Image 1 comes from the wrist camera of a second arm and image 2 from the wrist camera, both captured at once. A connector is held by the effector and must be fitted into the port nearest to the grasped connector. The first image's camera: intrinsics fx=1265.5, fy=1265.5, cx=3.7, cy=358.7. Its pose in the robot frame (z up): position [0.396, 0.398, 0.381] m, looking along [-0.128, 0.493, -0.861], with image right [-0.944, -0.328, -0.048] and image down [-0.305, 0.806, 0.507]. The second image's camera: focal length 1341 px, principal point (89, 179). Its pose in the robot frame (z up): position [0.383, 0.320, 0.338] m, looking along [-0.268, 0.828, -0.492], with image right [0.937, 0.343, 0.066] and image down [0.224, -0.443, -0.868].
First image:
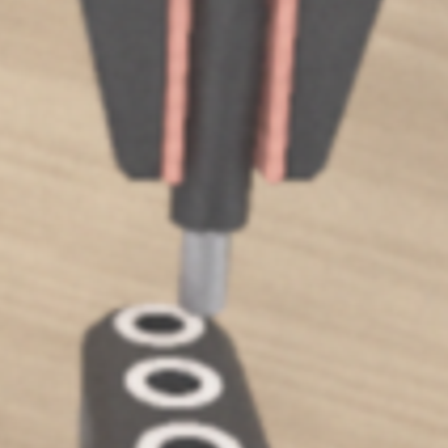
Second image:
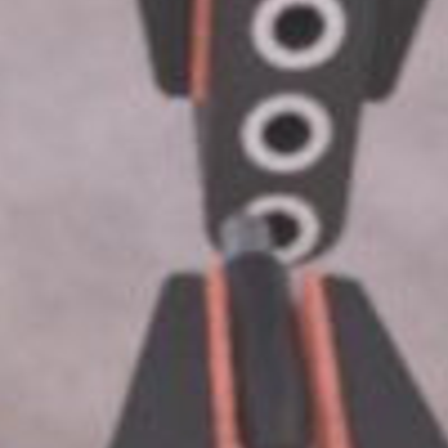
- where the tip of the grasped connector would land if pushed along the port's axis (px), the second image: (242, 215)
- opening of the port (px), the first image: (159, 324)
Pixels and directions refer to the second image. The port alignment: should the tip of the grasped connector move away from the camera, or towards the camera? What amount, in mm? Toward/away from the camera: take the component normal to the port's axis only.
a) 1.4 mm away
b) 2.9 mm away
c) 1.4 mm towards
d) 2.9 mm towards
b
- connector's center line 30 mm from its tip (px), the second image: (268, 394)
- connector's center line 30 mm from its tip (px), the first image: (223, 42)
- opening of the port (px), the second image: (276, 230)
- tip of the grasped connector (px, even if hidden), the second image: (244, 228)
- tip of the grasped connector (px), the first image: (200, 310)
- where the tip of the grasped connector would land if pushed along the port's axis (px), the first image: (199, 332)
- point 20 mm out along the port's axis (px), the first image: (170, 156)
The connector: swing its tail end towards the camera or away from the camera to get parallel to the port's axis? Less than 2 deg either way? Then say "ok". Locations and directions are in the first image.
ok
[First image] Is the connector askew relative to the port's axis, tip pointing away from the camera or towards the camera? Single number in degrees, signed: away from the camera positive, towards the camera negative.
0
